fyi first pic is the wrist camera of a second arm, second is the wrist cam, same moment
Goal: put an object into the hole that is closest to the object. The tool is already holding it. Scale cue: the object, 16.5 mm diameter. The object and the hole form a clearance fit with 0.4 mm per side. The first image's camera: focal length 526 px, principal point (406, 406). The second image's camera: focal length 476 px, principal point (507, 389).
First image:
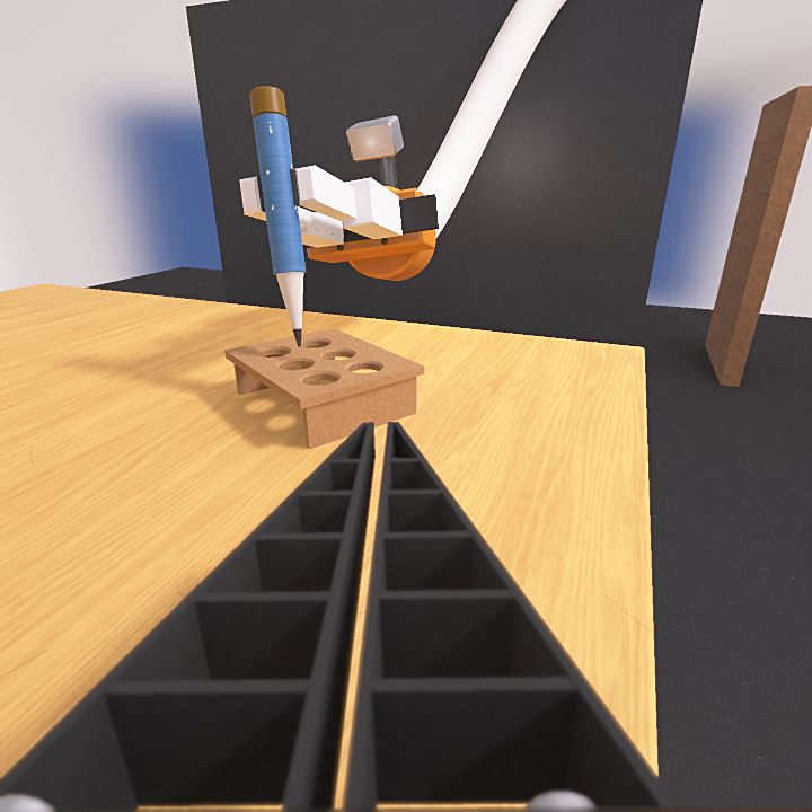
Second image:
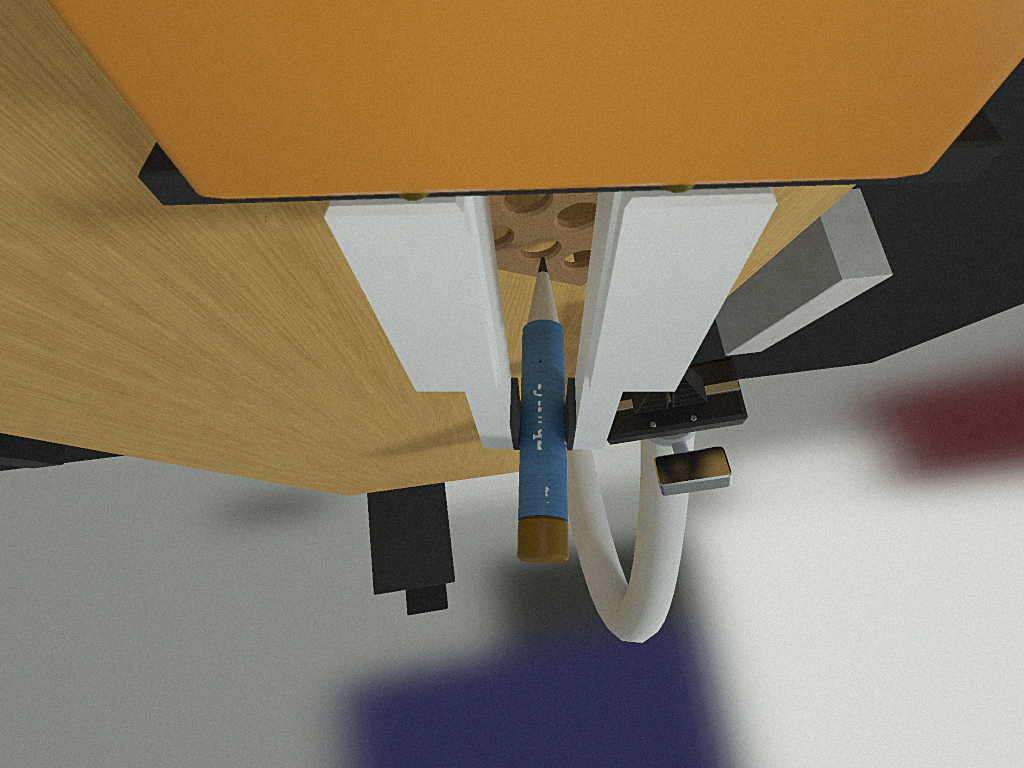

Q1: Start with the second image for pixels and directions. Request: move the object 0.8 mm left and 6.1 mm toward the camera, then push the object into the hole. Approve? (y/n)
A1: No. That move goes the wrong way. Swing the object's back end 8° right and 14° away from the camera, pivoting on its leading end. Shift the object 0.8 mm left and 6.1 mm away from the camera. Then push it straight in.
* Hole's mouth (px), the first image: (295, 363)
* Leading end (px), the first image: (299, 346)
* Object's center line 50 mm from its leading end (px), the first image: (286, 249)
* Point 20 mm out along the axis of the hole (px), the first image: (291, 326)
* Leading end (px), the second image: (542, 258)
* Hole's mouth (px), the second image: (539, 250)
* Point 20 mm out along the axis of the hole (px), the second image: (546, 290)
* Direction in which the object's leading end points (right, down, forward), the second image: [0.03, -0.89, 0.45]
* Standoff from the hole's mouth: 7.4 mm
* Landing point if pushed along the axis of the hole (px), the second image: (540, 243)
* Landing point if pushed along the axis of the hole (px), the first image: (300, 360)
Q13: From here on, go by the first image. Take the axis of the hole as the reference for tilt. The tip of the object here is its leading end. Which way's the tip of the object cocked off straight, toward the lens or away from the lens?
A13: Toward
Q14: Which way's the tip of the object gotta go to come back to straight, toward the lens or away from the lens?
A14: Away
